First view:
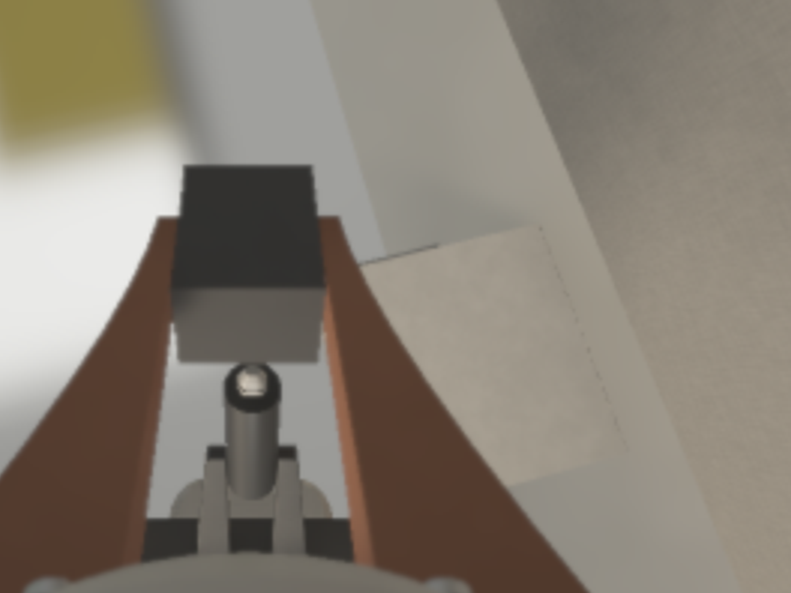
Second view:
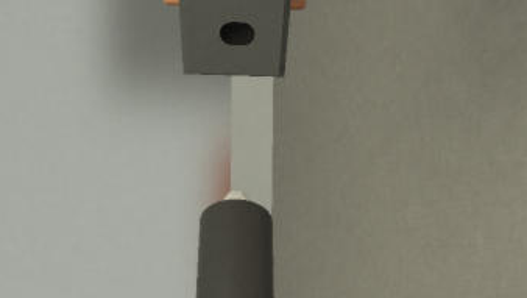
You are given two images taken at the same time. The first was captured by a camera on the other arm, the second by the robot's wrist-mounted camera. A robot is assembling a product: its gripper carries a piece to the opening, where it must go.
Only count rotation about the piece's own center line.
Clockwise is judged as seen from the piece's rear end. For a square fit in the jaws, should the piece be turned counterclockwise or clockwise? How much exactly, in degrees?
0°

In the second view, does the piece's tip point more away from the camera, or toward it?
away

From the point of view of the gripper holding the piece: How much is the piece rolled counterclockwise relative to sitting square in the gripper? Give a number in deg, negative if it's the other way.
0

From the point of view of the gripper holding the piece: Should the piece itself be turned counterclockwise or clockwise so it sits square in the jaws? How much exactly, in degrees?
0°

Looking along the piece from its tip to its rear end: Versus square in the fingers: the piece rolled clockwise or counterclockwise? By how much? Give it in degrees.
0°
